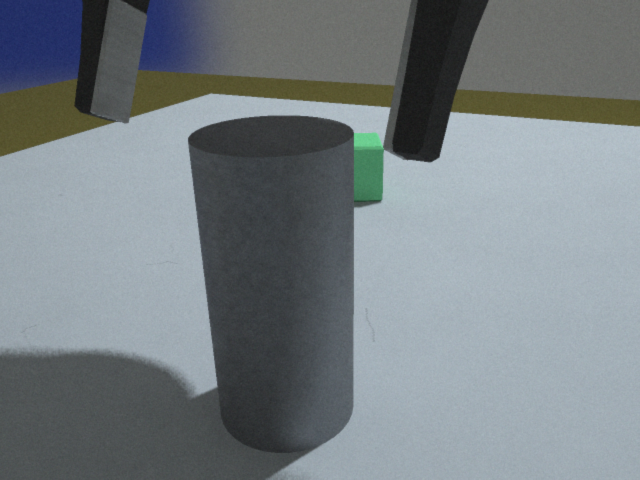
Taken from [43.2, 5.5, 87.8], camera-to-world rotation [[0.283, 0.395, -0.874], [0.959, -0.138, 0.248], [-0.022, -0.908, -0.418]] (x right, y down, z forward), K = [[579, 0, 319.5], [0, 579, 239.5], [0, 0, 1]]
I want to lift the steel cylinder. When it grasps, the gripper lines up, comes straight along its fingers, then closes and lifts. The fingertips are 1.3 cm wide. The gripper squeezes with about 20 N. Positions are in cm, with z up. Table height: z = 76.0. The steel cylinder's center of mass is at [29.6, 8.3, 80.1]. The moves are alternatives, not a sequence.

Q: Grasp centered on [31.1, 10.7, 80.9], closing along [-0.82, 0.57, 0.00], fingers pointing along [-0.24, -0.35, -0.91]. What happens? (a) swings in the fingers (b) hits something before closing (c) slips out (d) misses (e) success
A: d

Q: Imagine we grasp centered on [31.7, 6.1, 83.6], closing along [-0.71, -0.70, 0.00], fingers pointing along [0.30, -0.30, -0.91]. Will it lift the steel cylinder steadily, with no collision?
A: No.

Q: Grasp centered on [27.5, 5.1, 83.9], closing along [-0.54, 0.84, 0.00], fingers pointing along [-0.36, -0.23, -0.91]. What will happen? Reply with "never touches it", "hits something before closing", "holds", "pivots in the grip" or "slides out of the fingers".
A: never touches it

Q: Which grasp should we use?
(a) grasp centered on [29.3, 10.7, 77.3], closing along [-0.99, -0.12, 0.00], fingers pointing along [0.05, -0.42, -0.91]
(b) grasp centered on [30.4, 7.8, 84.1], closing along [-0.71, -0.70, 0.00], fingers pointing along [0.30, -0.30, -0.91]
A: (b)
